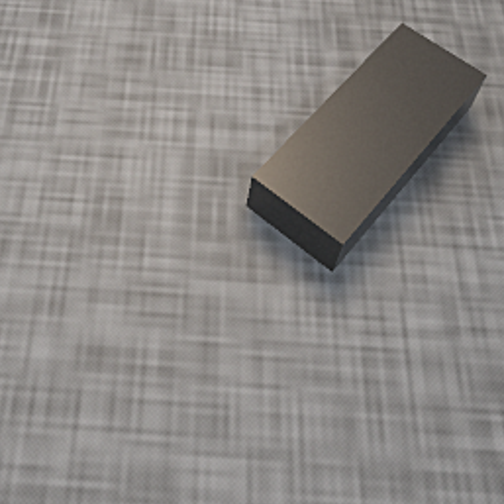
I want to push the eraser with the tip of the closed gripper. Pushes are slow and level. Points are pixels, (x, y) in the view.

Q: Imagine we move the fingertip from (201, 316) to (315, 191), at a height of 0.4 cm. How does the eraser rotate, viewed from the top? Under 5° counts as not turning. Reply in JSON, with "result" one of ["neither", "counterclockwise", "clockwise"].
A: {"result": "neither"}
